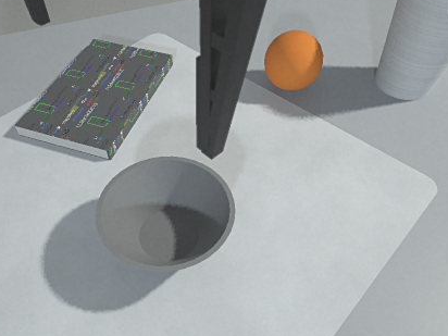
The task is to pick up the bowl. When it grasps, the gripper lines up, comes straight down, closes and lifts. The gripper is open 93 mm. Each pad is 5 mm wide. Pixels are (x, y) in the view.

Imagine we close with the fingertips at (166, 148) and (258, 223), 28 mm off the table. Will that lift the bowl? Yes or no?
No
